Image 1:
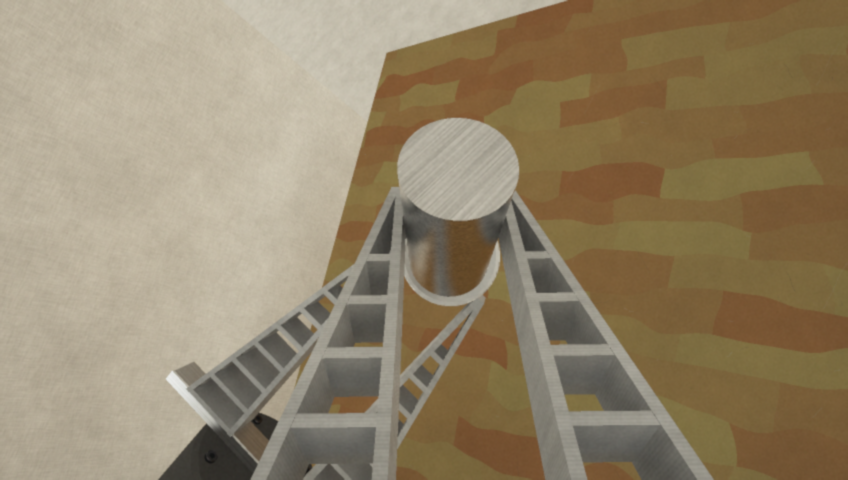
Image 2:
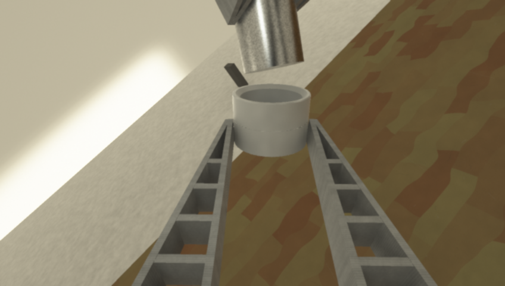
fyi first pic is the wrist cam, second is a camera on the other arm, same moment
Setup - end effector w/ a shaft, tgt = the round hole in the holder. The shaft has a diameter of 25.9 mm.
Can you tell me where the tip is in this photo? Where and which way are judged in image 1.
(448, 258)
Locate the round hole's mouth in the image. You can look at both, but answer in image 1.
(450, 255)
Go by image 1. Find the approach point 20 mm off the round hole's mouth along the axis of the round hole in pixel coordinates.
(452, 249)
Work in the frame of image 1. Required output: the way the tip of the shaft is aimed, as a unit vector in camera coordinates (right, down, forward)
[0.03, 0.42, 0.91]
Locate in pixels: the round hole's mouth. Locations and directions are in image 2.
(271, 92)
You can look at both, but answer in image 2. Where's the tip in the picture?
(273, 67)
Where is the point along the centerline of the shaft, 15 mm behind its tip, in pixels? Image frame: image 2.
(267, 31)
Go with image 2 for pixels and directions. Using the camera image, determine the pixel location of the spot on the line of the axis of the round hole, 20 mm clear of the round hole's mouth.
(272, 45)
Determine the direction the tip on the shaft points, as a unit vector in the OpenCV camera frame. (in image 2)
[0.19, 0.96, 0.21]
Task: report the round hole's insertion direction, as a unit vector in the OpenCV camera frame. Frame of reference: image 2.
[0.01, 0.90, 0.43]
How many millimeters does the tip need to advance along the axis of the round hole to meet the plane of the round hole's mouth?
11.1 mm
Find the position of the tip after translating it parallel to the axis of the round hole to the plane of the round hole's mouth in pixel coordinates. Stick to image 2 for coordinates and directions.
(273, 93)
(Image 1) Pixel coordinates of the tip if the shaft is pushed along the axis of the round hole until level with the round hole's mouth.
(447, 261)
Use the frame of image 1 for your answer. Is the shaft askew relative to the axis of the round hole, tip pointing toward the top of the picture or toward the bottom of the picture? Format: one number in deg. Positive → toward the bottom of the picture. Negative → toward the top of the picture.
17
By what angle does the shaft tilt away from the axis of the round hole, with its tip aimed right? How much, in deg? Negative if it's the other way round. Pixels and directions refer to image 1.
-1
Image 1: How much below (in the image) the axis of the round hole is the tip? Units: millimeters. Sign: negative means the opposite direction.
2.0
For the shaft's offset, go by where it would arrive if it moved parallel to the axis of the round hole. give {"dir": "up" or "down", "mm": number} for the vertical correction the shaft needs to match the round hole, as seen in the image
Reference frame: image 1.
{"dir": "up", "mm": 2.0}
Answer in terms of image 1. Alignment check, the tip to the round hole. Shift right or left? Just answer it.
Right
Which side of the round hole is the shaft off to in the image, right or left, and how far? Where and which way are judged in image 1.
Left, 0.8 mm
